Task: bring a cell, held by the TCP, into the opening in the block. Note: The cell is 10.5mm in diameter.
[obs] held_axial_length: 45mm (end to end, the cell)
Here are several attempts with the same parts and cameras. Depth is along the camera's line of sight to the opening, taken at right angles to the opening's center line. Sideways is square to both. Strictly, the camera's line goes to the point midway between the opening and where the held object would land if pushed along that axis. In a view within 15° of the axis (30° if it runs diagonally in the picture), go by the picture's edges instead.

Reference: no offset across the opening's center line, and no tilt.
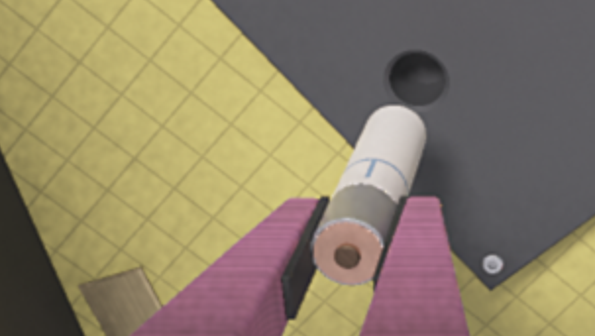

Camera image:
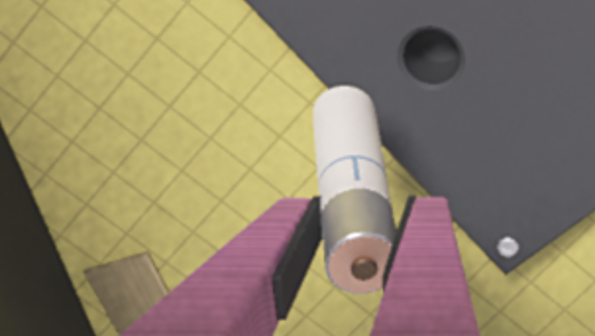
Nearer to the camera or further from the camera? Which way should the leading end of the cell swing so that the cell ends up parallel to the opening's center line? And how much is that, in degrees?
further, 1.5 degrees
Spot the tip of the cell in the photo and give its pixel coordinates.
(343, 112)

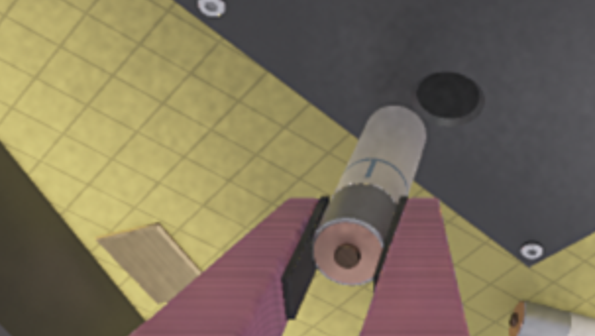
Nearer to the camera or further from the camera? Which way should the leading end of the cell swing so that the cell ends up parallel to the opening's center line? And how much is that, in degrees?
nearer, 21.3 degrees
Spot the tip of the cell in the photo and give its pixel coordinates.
(396, 133)

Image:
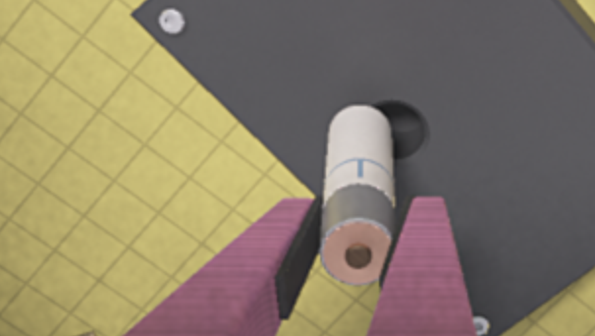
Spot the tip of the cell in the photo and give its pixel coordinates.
(360, 133)

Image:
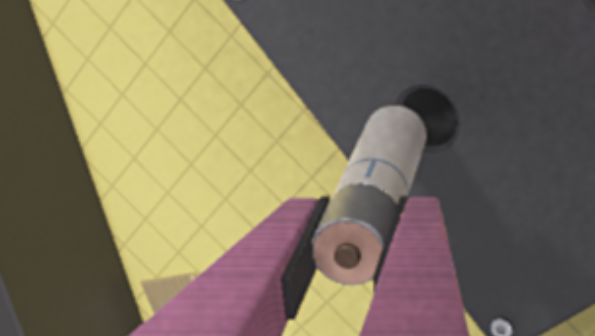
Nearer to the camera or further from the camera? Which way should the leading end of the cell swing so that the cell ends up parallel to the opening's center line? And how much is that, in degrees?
nearer, 12.9 degrees
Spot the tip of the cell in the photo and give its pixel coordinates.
(396, 133)

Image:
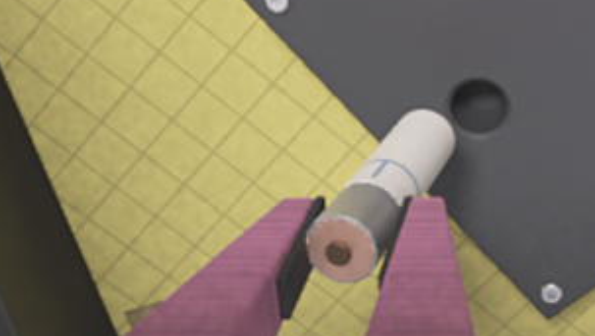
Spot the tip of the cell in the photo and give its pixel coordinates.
(425, 137)

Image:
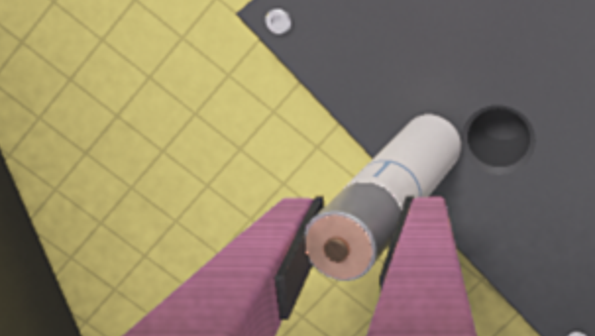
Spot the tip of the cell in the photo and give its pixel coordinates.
(432, 143)

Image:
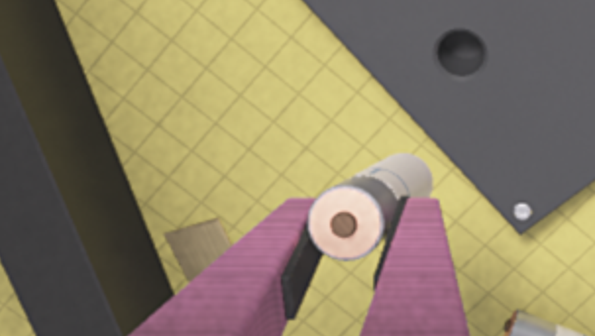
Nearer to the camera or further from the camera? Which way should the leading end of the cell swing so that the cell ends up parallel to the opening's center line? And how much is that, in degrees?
nearer, 15.8 degrees
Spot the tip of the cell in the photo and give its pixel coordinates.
(404, 182)
